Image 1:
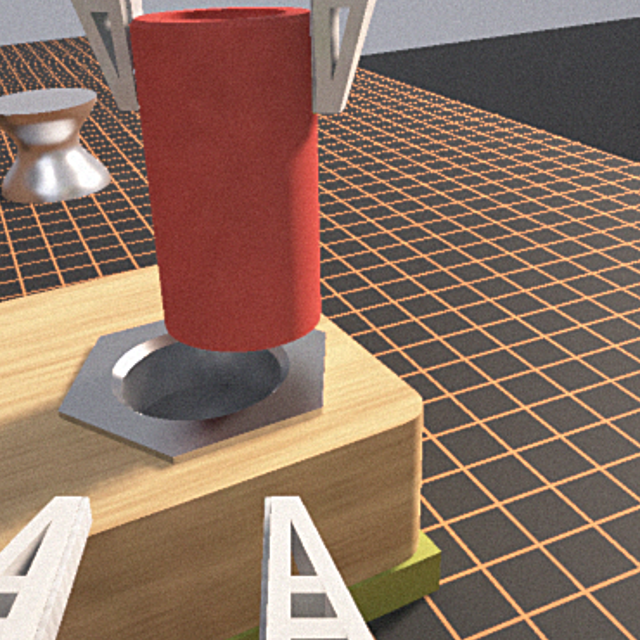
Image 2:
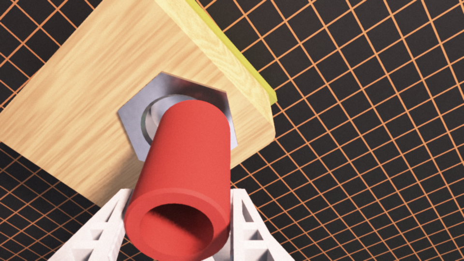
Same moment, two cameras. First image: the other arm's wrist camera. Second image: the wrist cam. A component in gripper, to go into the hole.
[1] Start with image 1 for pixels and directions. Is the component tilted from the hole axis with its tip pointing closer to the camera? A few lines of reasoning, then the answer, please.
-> Tip at (243, 316)
50 mm back along its center line: (227, 82)
If it were straight, that would be at (220, 85)
The difference has a component of 2.4 px farther from the camera
At about 1.08 px/mm, that's 2.4 / 1.08 = 2.2 mm
Its rear end leans asin(2.2 / 50) = 3° that way, so its tip points closer to the camera
Answer: yes
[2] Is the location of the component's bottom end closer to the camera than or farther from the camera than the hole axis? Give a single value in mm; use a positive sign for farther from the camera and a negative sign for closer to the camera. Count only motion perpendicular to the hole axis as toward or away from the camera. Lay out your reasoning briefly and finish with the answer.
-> Image 1: tip at (243, 316), hole at (200, 368)
Image 2: tip at (194, 132), hole at (179, 128)
Let g be the gap along the axis, d the offset away from image 1's camera, and s the offset to the right in image 1
s ≈ 10.8 mm
In image 1 it looks 10.4 mm out along the axis: 0.86 g + 0.51 d - 0.02 s = 10.4
In image 2 it looks -0.2 mm out along the axis: 0.57 g - 0.65 d - 0.51 s = -0.2
Solving: g = 11.3 mm, d = 1.7 mm
Answer: +1.7
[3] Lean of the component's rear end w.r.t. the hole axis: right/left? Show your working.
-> Tip at (243, 316)
50 mm back along its center line: (227, 82)
If it were straight, that would be at (220, 85)
The difference has a component of 7.6 px right
At about 5.18 px/mm, that's 7.6 / 5.18 = 1.5 mm
Its rear end leans asin(1.5 / 50) = 2° that way, so its tip points left
Answer: right
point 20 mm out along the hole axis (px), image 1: (189, 289)
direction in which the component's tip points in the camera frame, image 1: [0.03, 0.89, 0.46]
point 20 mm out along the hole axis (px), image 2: (173, 152)
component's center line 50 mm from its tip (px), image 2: (181, 204)
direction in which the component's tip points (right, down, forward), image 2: [0.00, -0.50, 0.86]
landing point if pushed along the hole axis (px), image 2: (196, 119)
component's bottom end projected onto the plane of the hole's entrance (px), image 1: (247, 359)
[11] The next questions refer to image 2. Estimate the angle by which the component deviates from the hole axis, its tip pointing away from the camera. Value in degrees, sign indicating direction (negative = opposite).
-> +3
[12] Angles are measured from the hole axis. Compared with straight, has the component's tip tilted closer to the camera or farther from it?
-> Farther from the camera.
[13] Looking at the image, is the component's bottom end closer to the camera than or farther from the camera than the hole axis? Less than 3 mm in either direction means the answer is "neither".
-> closer
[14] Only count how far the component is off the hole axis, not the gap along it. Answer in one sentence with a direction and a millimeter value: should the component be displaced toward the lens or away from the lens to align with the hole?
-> It should be displaced 7.7 mm away from the lens.
